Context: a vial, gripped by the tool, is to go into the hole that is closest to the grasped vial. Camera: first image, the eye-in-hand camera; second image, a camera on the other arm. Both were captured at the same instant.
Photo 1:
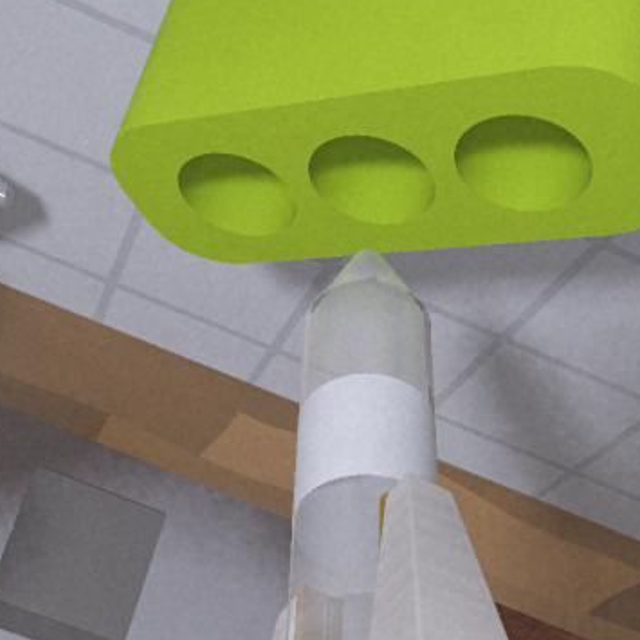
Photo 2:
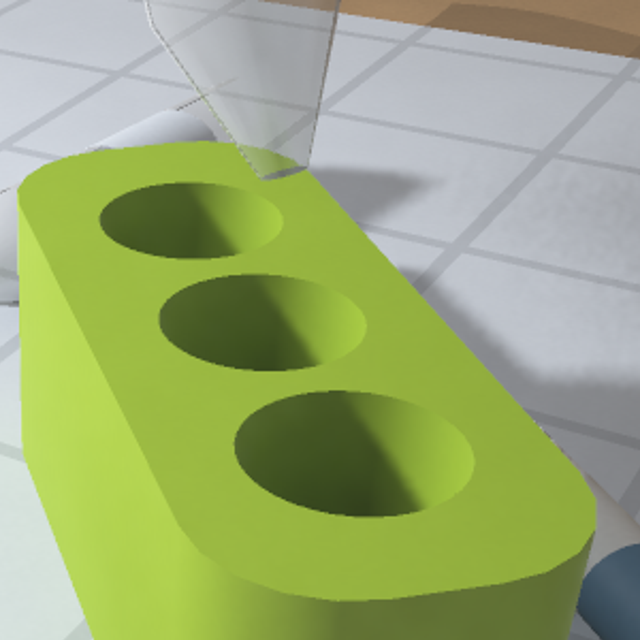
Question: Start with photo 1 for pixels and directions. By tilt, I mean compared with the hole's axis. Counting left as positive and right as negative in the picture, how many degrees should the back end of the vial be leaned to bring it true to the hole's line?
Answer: 9°
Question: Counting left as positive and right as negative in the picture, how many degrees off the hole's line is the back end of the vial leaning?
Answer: -9°
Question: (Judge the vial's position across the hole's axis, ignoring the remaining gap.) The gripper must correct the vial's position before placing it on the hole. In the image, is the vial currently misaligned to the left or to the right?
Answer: To the right
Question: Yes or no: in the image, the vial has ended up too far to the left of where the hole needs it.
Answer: No
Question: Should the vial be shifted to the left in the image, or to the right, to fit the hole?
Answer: It should be shifted to the left.
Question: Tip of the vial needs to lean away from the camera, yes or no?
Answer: No
